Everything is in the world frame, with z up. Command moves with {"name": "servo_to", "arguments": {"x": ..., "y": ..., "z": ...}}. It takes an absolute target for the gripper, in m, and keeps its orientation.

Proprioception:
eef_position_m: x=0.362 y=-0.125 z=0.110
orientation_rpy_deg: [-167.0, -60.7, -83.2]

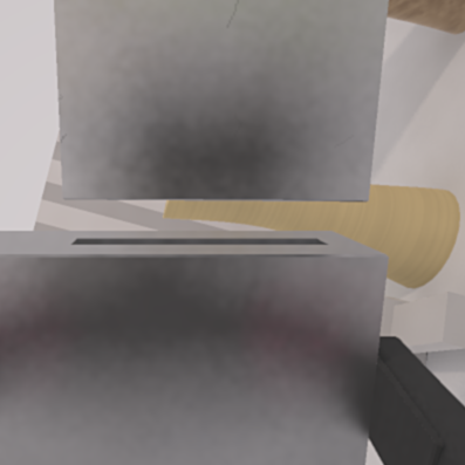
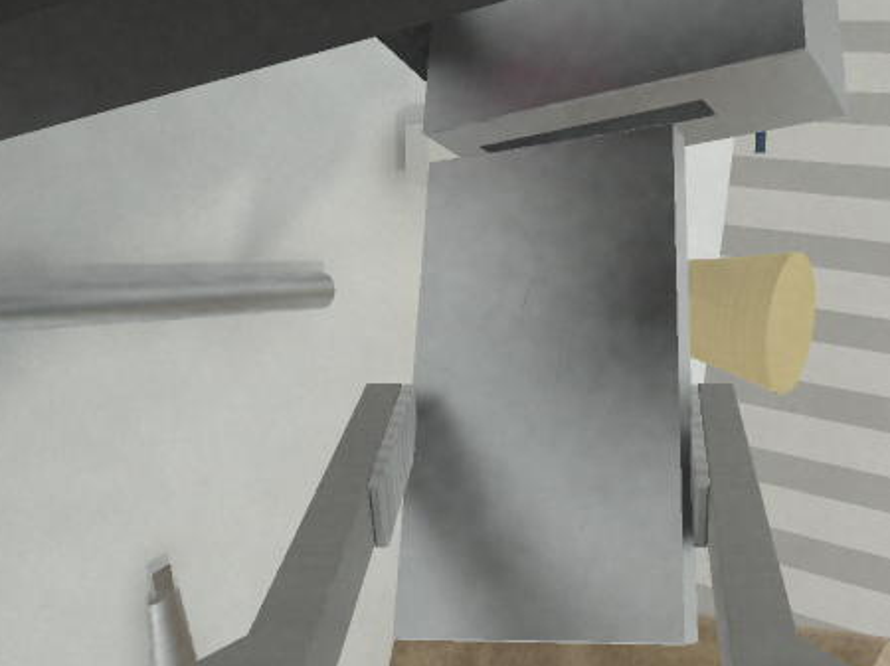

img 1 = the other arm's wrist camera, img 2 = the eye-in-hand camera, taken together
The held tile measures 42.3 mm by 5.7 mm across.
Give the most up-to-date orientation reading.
[-167.0, -60.7, -83.2]
